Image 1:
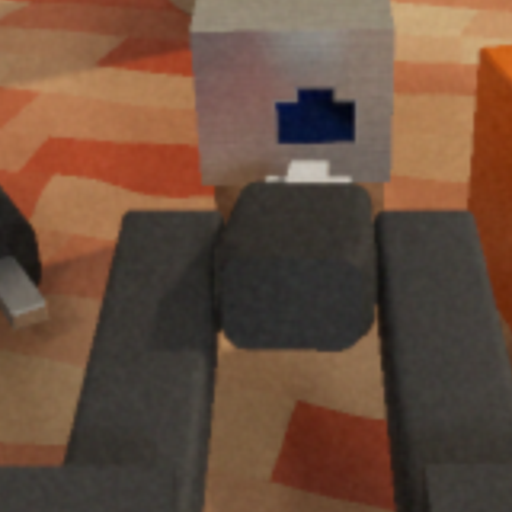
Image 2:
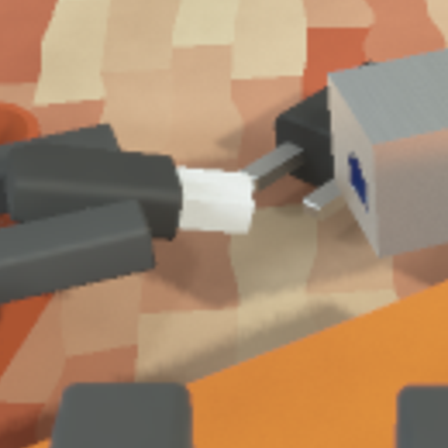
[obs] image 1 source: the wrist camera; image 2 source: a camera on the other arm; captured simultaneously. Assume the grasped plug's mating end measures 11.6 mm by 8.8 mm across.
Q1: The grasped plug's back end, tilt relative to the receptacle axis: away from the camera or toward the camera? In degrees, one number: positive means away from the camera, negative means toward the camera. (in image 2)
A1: -8
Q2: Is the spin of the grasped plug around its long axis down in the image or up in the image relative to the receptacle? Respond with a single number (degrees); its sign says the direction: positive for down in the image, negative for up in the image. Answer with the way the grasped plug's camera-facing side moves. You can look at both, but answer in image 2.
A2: 1
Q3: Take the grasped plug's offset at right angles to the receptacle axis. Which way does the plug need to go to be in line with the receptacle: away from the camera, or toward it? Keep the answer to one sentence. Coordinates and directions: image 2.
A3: It needs to go toward the camera.
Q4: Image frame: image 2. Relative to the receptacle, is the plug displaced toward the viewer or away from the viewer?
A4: Away from the viewer
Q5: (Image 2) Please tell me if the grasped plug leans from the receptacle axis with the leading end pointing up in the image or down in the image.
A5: down
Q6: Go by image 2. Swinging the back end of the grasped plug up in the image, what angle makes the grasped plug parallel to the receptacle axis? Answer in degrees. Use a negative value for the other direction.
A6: -16
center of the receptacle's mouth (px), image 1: (315, 122)
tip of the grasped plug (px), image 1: (308, 200)
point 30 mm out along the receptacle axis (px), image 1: (319, 224)
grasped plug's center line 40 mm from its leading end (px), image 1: (295, 284)
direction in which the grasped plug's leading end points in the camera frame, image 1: [0.02, -0.28, 0.96]
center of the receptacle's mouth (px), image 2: (358, 182)
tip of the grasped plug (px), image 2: (245, 204)
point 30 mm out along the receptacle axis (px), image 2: (215, 214)
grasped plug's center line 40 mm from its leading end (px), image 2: (46, 186)
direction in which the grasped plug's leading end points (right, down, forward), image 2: [0.94, 0.02, 0.34]
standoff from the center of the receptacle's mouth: 23 mm
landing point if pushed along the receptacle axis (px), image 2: (356, 179)
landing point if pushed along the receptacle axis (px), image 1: (307, 122)
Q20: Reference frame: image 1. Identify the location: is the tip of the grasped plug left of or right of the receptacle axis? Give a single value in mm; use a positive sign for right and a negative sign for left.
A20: -1
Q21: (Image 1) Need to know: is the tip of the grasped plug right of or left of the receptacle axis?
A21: left
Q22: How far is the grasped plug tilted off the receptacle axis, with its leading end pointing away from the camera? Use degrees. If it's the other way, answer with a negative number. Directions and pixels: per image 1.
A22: 18
